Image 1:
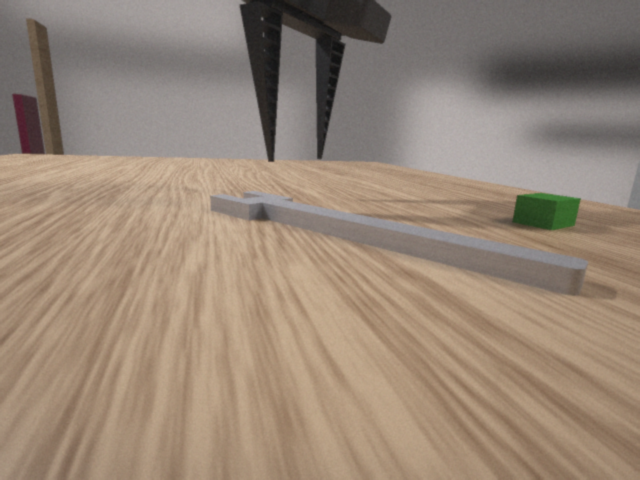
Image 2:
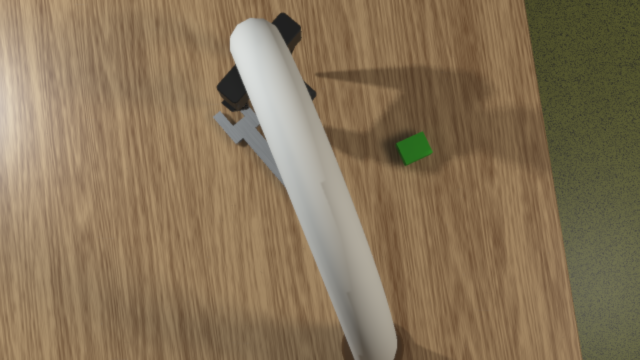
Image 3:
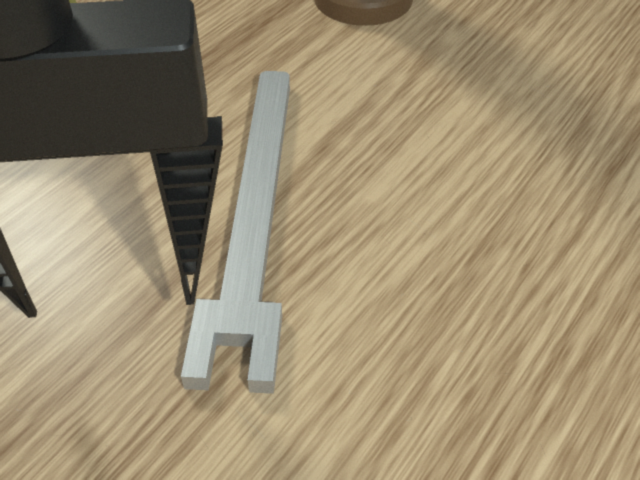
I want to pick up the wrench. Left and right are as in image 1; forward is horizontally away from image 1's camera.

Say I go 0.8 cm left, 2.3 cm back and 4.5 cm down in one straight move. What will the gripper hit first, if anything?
The wrench
